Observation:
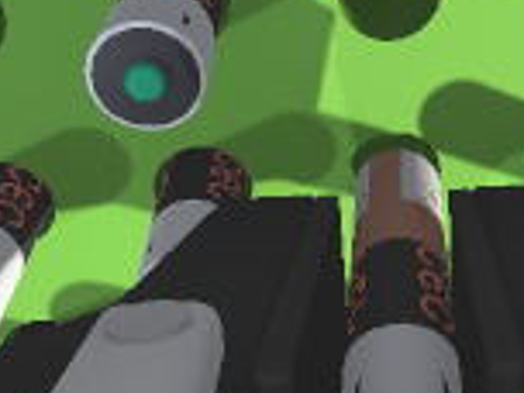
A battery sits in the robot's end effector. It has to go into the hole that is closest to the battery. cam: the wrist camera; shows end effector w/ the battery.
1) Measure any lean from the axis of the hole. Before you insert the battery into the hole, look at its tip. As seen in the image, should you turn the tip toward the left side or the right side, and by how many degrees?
The left side, 7 degrees
